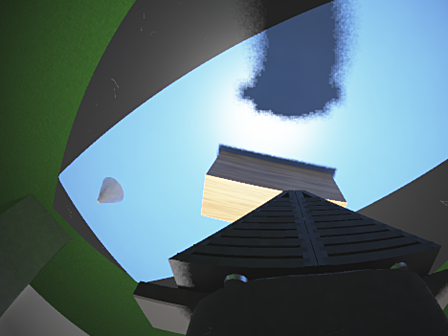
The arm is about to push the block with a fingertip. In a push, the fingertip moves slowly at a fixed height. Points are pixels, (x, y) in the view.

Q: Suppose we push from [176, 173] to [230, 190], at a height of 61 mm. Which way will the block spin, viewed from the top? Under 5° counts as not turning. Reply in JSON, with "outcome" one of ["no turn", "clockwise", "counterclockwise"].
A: {"outcome": "no turn"}
